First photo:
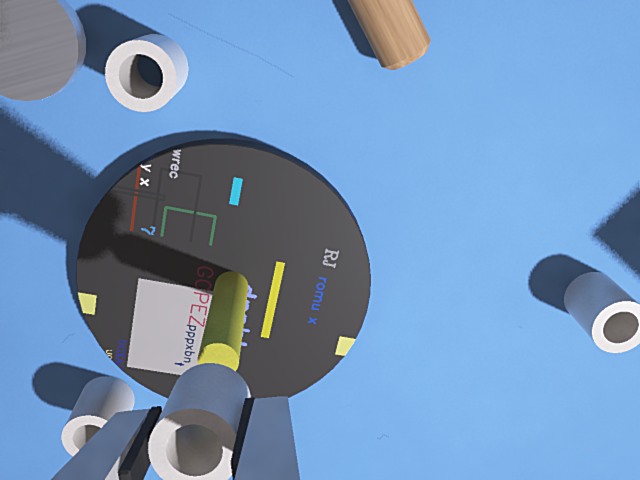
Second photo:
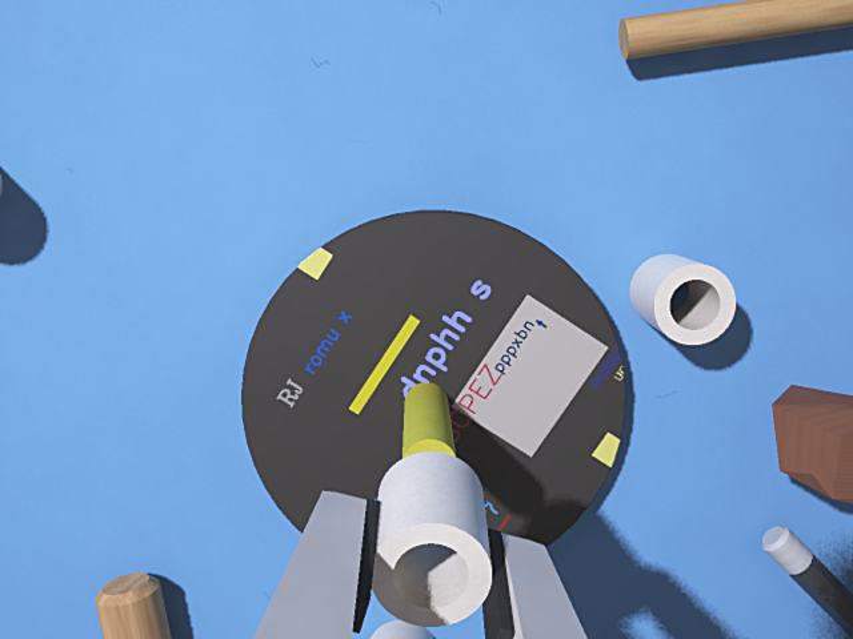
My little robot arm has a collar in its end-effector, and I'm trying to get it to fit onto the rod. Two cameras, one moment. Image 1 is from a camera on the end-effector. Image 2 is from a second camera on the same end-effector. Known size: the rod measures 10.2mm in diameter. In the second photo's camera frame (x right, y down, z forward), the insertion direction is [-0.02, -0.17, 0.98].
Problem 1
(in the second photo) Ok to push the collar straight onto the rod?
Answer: No. Tilt the collar's rear end 9 degrees towards the camera, pivoting on its leading end. Then push it straight on.
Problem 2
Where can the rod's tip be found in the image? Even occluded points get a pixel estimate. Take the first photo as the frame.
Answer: (218, 361)
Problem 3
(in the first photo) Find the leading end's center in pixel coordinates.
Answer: (211, 398)
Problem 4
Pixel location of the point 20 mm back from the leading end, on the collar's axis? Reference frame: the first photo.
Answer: (196, 445)
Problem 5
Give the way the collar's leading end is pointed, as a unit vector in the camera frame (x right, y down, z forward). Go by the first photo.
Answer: [-0.01, -0.22, 0.98]
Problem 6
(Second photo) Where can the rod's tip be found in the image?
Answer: (429, 465)
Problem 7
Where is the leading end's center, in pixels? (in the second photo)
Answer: (430, 497)
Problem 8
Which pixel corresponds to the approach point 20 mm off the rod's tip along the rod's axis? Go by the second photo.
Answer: (431, 506)
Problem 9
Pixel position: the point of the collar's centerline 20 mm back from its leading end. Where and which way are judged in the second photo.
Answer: (431, 568)
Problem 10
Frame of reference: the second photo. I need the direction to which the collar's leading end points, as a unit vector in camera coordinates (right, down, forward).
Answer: [0.00, -0.32, 0.95]
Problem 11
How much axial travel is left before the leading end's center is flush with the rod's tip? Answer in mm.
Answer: 16.0 mm
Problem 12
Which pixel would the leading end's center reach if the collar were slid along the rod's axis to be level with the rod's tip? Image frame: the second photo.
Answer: (429, 465)
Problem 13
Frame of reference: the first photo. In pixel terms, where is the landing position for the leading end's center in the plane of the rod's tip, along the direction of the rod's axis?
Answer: (218, 361)
